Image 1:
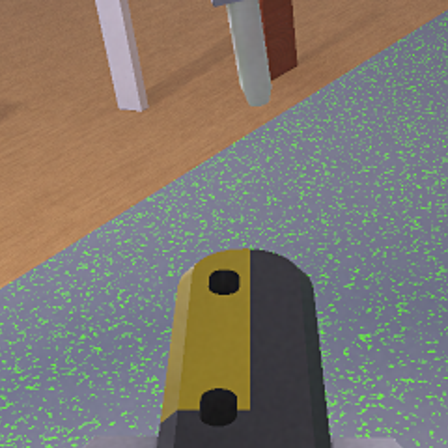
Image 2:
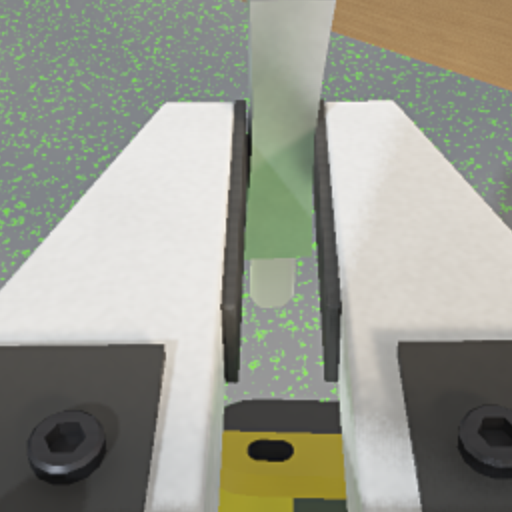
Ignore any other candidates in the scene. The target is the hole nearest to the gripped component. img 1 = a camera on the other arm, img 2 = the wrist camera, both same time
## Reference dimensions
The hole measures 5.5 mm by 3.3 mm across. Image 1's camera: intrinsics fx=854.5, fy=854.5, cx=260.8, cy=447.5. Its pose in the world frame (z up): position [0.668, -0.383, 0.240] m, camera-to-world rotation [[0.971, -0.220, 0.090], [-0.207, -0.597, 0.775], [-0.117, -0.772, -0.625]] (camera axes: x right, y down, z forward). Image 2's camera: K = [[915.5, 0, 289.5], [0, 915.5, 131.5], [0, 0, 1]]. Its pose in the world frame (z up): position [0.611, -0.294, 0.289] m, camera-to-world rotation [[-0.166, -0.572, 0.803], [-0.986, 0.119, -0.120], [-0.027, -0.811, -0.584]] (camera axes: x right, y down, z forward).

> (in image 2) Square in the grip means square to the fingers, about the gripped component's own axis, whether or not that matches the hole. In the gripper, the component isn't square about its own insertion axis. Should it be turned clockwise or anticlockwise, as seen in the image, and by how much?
clockwise, 5°
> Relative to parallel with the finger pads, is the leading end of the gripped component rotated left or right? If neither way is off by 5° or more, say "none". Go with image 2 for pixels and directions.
none
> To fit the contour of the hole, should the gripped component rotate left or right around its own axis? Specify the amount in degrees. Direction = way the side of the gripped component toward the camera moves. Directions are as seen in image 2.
left, 8°
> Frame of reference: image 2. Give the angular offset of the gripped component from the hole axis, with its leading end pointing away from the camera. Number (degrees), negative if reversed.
11
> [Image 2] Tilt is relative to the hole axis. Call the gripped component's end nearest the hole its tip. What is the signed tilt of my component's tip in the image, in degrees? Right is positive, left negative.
-3°
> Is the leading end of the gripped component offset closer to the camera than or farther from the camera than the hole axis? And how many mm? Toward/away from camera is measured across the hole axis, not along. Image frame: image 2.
farther, 3.3 mm
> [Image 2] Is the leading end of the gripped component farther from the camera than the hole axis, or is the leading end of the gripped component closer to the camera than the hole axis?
farther
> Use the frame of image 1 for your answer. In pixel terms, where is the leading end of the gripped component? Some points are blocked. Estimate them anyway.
[257, 99]
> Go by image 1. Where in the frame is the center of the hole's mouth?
[224, 281]
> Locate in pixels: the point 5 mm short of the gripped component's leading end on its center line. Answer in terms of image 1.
[248, 43]
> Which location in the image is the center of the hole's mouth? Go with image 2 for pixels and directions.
[270, 450]
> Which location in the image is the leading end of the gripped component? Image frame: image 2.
[271, 300]
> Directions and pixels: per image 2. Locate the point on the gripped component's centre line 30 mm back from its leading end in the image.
[284, 76]
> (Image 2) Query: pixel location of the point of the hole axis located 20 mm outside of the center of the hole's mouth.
[268, 314]
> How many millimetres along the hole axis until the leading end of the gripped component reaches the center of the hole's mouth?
19.2 mm
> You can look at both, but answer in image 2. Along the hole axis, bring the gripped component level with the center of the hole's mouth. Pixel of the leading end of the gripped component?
[272, 428]
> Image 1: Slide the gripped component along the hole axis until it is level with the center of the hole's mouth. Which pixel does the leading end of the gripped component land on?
[255, 282]
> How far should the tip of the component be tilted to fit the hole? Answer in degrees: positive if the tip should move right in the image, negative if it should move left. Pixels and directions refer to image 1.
-10°
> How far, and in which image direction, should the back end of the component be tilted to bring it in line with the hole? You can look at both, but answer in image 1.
10° to the right
